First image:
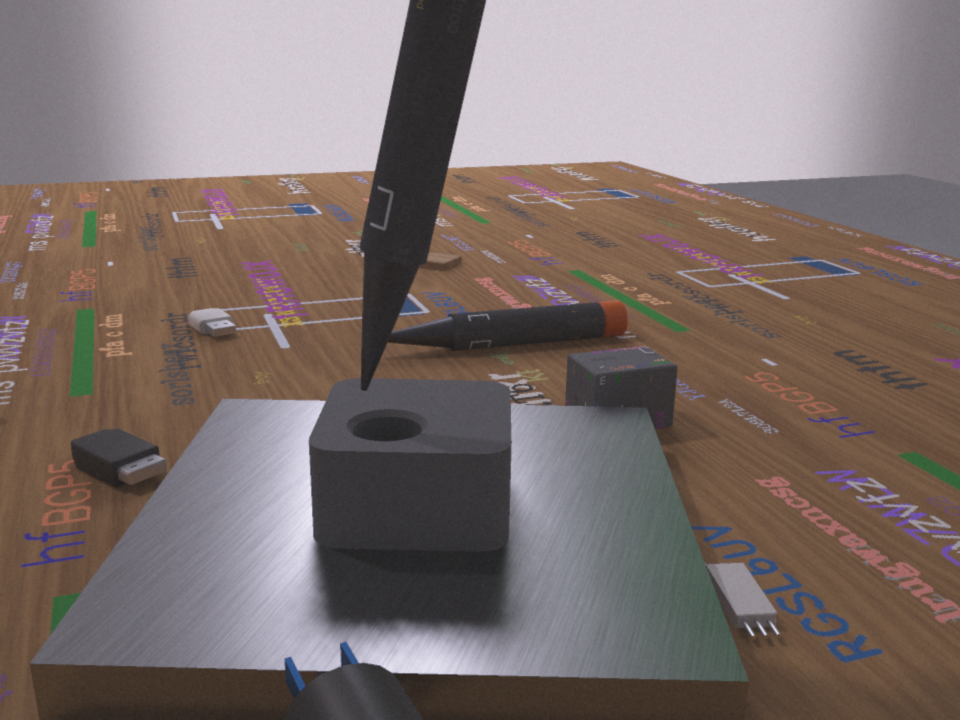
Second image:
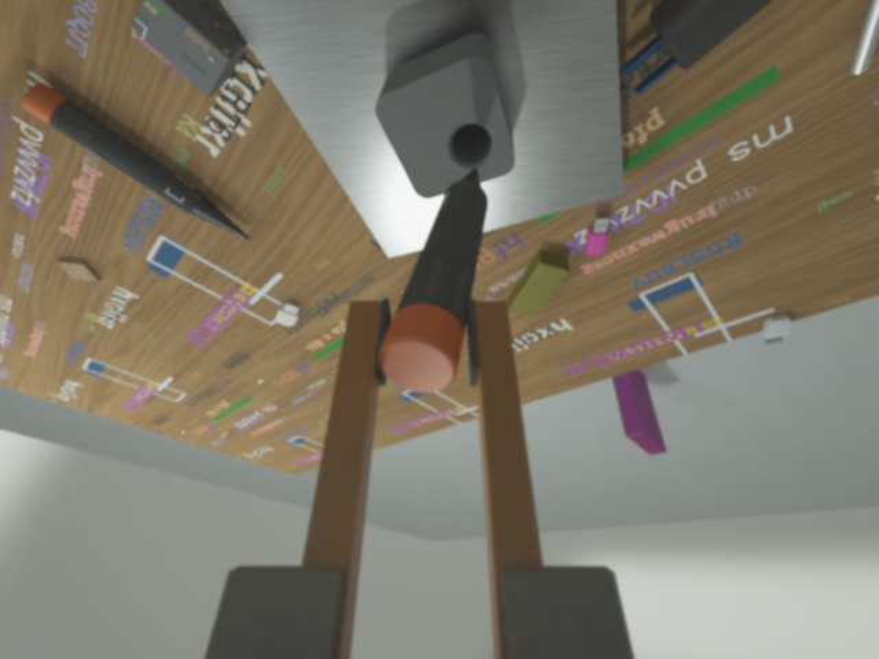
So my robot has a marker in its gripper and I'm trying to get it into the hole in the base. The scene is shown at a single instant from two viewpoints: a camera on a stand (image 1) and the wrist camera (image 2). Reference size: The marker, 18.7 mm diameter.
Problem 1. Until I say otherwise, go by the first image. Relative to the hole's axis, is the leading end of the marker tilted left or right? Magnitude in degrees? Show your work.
Leading end at (363, 389)
50 mm back along its center line: (400, 220)
If it were straight, that would be at (359, 215)
The difference has a component of 41.4 px right
At about 3.75 px/mm, that's 41.4 / 3.75 = 11.0 mm
Its back end leans asin(11.0 / 50) = 13° that way, so its leading end points left
Answer: 13 deg left

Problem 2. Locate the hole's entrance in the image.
(387, 424)

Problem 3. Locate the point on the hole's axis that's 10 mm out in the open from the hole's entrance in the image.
(386, 392)

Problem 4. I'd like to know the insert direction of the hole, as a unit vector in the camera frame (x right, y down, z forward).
[-0.01, 0.94, 0.33]

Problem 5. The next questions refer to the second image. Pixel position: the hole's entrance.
(471, 146)

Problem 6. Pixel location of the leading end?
(475, 169)

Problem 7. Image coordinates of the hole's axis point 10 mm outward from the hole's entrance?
(470, 156)

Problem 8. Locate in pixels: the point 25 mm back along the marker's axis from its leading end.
(469, 188)

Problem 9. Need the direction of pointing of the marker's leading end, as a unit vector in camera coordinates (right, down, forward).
[0.17, -0.65, 0.74]

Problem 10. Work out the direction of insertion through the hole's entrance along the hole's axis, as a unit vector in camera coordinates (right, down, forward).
[0.07, -0.79, 0.60]

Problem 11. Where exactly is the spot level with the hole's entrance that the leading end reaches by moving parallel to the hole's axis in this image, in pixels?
(475, 157)

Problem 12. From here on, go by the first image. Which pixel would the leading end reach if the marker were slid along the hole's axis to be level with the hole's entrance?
(364, 424)

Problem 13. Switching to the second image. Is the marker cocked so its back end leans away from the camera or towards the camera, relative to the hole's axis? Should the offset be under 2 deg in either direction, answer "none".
towards

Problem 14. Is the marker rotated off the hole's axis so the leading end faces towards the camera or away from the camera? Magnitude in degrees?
12 deg away
